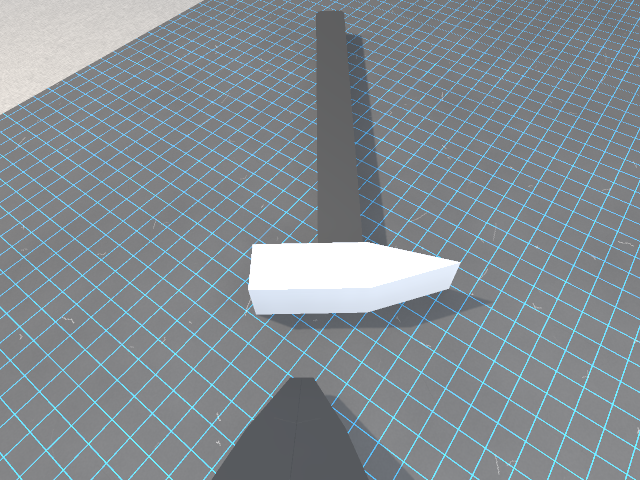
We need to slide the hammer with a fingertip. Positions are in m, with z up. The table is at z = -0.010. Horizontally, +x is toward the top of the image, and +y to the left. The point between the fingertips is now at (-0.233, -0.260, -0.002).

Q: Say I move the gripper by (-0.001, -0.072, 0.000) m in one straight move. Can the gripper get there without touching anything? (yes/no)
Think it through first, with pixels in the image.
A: Path of the gripper's tip: (302, 384) to (507, 385)
Height above the table: 0.008 m to 0.008 m
Nothing is in the way.
Answer: yes
